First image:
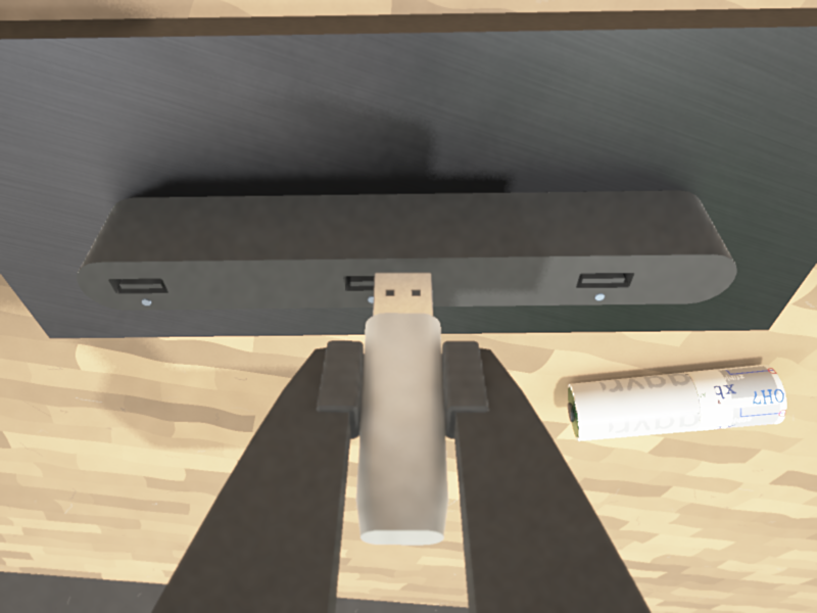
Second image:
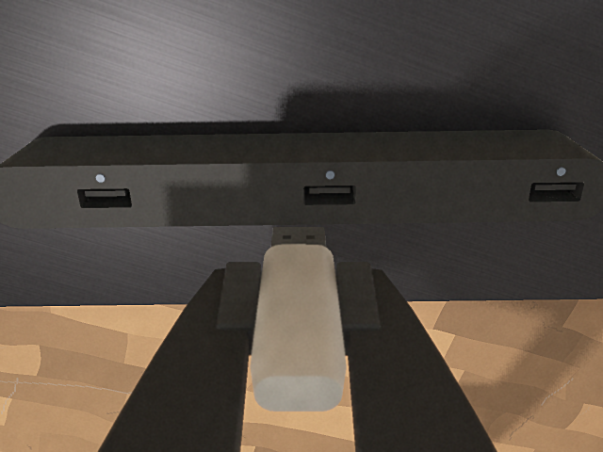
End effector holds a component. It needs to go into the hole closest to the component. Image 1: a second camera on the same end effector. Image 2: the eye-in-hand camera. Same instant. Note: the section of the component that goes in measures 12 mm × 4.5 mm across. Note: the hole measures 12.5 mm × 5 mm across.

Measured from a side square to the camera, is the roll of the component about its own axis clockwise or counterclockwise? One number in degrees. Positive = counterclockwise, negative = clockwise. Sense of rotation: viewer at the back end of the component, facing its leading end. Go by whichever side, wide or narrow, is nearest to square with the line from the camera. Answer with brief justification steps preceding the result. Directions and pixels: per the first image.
Across its leading end, its midline runs from (375, 279) to (431, 279)
Square to the camera, that would run from (375, 279) to (431, 279)
So it's rolled about 0°
=> 0

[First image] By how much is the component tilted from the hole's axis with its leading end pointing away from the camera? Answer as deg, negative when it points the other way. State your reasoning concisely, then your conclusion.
If it were straight, the component would be seen about 46° from end-on
It's seen about 48° from end-on
Its back end leans 48 - 46 = 2° away from the camera, so its leading end points toward the camera
=> -2

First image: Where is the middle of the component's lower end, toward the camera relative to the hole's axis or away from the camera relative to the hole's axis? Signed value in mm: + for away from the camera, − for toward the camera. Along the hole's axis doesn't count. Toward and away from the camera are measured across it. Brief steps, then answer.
The first image: leading end at (403, 279), hole at (371, 283)
The second image: leading end at (298, 235), hole at (329, 195)
Let g be the gap along the axis, d the offset away from the first image's camera, and s the offset to the right in the first image
s ≈ 7.1 mm
In the first image it looks -1.2 mm out along the axis: 0.72 g + 0.69 d - 0.03 s = -1.2
In the second image it looks 8.4 mm out along the axis: 0.4 g - 0.9 d - 0.16 s = 8.4
Solving: g = 6.2 mm, d = -7.9 mm
=> -7.9

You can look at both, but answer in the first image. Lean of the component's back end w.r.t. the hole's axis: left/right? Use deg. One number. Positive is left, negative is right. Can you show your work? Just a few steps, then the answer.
Leading end at (403, 279)
50 mm back along its center line: (402, 514)
If it were straight, that would be at (403, 509)
The difference has a component of 0.3 px left
At about 6.39 px/mm, that's 0.3 / 6.39 = 0.0 mm
Its back end leans asin(0.0 / 50) = 0° that way
=> 0
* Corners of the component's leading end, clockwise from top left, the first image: (374, 272), (431, 272), (430, 286), (375, 286)
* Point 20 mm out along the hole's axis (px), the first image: (367, 352)
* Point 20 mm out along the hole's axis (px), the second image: (334, 234)
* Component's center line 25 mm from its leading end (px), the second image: (298, 291)
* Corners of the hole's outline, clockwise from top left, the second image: (303, 186), (356, 185), (355, 204), (303, 205)
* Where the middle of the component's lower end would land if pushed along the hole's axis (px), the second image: (298, 223)
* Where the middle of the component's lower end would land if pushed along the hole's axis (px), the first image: (403, 259)

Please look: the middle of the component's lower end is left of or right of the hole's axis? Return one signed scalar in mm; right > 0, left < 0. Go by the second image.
-7.8
